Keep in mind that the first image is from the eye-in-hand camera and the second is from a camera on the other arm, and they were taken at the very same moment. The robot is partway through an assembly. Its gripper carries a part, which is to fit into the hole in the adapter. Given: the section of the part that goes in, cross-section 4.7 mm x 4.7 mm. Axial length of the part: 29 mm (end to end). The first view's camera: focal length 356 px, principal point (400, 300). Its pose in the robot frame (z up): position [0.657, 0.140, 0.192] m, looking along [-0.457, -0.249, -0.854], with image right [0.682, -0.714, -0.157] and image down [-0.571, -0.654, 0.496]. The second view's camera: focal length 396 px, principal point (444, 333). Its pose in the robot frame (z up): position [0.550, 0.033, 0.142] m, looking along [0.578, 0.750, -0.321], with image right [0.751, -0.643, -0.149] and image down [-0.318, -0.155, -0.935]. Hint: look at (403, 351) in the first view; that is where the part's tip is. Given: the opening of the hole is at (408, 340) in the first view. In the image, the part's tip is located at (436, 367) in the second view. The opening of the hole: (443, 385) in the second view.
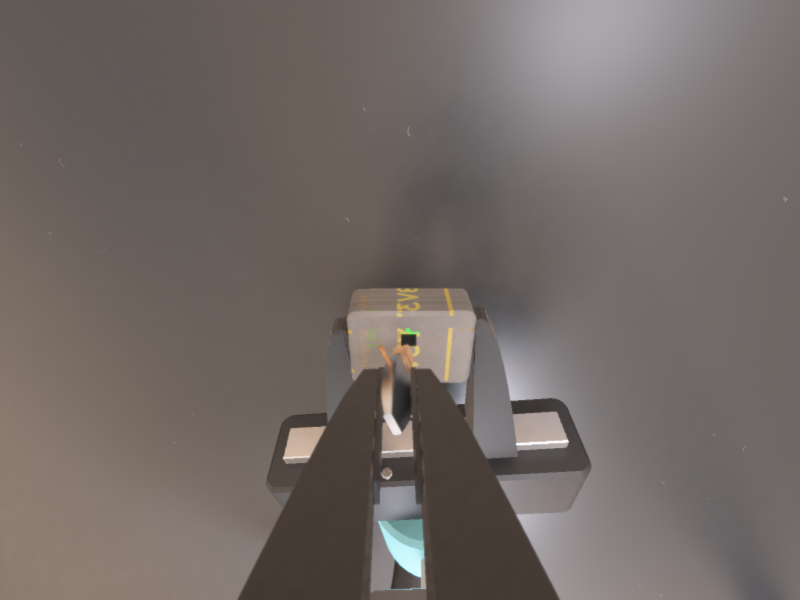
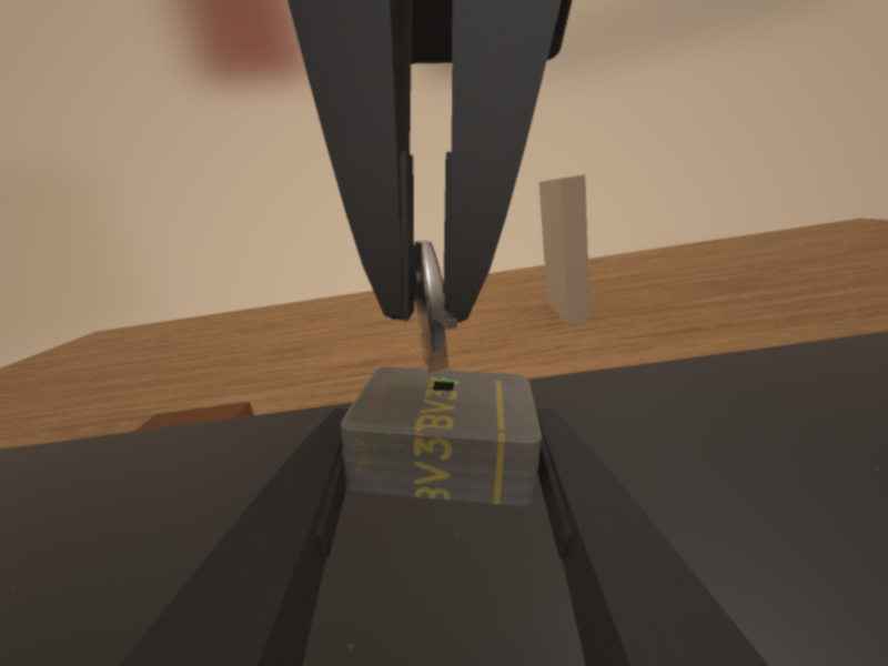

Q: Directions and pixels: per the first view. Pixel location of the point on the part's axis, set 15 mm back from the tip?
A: (398, 385)

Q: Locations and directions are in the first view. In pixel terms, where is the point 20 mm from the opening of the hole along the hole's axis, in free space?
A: (411, 384)

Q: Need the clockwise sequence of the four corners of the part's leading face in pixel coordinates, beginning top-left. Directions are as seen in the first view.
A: (393, 347), (408, 343), (413, 355), (399, 359)

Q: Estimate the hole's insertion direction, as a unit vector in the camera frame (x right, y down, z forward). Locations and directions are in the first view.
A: [-0.01, -0.49, 0.87]

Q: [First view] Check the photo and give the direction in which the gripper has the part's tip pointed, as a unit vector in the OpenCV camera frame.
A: [0.10, -0.48, 0.87]

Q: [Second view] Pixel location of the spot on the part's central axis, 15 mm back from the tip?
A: (429, 304)

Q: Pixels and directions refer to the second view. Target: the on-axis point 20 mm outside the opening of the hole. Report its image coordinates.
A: (445, 304)

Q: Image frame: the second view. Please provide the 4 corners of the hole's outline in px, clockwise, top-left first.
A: (434, 380), (454, 382), (453, 391), (431, 390)

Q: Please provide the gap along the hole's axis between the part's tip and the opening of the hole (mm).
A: 5.1

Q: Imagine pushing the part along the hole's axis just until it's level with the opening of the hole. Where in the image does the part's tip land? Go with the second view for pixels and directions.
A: (436, 386)

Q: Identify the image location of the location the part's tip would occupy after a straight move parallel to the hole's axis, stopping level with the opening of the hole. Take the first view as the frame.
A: (403, 342)

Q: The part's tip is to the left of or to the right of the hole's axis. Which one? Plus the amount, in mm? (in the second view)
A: 1.8 mm left

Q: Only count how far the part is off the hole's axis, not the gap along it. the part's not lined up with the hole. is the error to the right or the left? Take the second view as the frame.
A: to the left

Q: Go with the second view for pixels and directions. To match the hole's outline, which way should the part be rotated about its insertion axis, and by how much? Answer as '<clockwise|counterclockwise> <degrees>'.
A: clockwise 22.4

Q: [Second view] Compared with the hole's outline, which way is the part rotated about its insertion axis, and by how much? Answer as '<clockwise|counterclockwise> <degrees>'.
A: counterclockwise 22.4

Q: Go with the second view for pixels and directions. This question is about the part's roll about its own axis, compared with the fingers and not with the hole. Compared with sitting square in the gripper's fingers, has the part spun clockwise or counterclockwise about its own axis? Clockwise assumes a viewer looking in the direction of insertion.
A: Counterclockwise

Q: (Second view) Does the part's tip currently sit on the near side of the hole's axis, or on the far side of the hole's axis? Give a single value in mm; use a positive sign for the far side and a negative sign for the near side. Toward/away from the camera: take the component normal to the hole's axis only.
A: -0.5

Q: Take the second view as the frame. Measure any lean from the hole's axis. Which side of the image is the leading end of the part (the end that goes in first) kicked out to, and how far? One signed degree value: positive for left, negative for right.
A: -6.4°

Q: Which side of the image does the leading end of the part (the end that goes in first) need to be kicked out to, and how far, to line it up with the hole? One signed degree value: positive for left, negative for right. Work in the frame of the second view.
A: 6.4°

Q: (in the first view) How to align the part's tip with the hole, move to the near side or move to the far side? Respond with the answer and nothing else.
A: Near side

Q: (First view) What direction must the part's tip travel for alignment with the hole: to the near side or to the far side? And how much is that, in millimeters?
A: 0.6 mm to the near side
